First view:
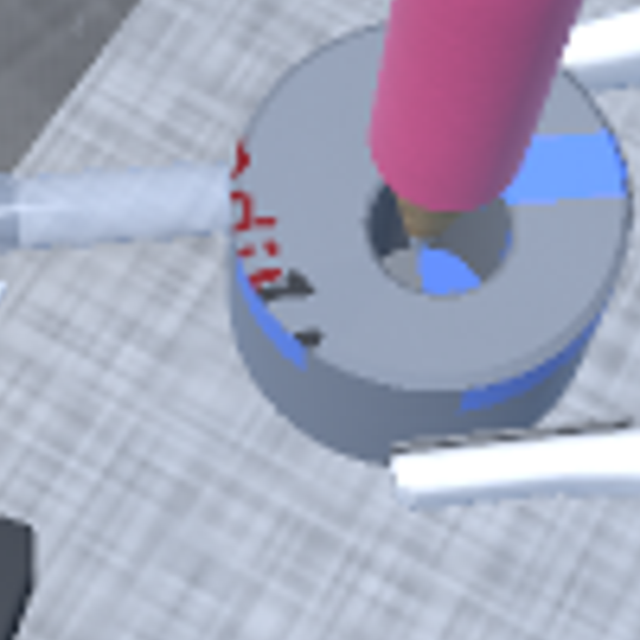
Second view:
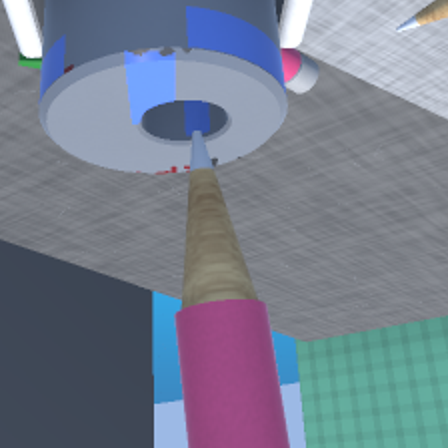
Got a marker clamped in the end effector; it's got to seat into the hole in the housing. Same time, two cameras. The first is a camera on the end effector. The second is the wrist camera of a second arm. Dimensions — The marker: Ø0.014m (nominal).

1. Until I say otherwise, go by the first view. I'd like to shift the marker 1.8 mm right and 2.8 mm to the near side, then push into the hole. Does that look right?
No. That move goes the wrong way. Swing the marker's tail end 3.7° to the far side, pivoting on its leading end. Move the marker 1.8 mm right and 2.8 mm to the far side. Then guide it straight in.
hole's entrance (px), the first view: (441, 223)
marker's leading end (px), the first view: (418, 244)
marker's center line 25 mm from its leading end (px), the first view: (442, 158)
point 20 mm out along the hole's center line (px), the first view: (461, 141)
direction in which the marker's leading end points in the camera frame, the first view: [-0.18, 0.38, 0.91]
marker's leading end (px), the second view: (196, 132)
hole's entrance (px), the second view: (184, 124)
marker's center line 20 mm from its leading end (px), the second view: (211, 244)
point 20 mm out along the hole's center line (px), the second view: (190, 238)
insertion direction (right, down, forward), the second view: [-0.02, -0.90, 0.44]
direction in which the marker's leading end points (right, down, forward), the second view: [-0.09, -0.90, 0.43]
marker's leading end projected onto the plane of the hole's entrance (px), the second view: (196, 131)
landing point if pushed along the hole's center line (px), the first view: (418, 245)
